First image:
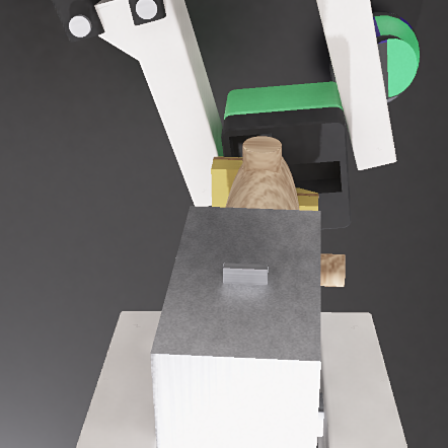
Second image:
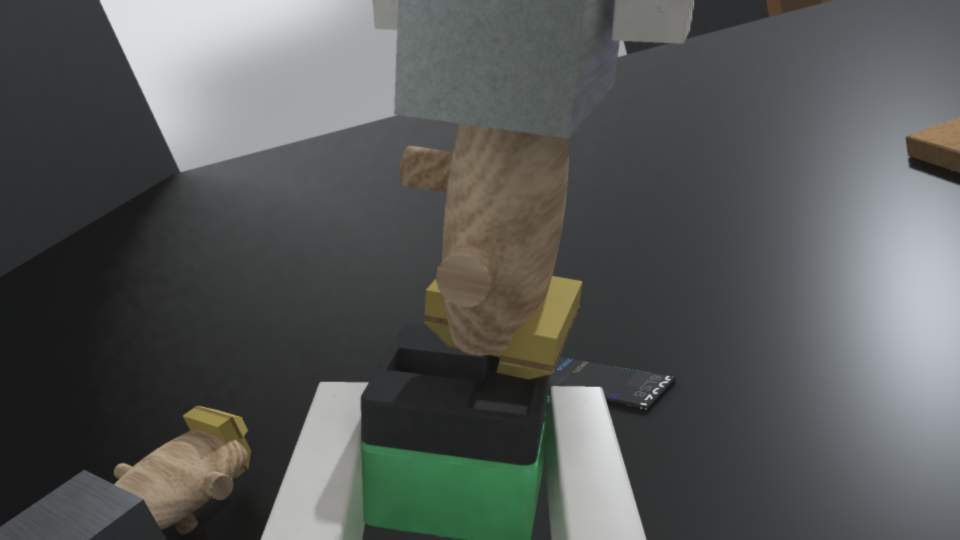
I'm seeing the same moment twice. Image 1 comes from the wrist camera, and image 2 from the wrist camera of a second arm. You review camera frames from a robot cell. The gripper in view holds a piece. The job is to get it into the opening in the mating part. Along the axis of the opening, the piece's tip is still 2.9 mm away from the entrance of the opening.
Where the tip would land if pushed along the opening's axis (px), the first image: (267, 188)
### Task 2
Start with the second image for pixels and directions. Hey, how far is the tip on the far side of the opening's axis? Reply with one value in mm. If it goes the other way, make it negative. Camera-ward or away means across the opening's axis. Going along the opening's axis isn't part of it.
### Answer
1.0
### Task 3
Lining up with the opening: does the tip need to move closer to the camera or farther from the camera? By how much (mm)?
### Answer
1.0 mm closer
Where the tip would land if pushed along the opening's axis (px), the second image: (494, 365)
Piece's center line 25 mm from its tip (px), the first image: (260, 258)
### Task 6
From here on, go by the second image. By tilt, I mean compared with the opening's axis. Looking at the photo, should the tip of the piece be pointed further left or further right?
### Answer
It should be pointed further right.
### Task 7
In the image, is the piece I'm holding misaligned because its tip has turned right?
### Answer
No
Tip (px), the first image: (267, 195)
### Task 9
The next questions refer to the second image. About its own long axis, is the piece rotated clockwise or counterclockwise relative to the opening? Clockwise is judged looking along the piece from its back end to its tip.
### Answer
Clockwise
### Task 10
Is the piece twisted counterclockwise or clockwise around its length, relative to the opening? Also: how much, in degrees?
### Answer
6.1° clockwise
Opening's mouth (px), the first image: (287, 180)
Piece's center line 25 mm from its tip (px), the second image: (509, 200)
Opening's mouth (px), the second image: (463, 367)
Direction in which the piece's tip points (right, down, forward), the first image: [0.06, -0.47, 0.88]
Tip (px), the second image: (495, 349)
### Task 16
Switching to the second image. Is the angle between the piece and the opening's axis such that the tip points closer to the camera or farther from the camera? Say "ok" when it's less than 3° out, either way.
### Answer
ok
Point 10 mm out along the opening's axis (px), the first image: (287, 202)
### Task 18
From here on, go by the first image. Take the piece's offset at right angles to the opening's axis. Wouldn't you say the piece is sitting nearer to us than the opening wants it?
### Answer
No
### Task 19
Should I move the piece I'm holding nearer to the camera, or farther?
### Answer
I should move it nearer.
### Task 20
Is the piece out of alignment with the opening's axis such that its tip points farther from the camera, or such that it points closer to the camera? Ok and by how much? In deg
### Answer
0.4° closer
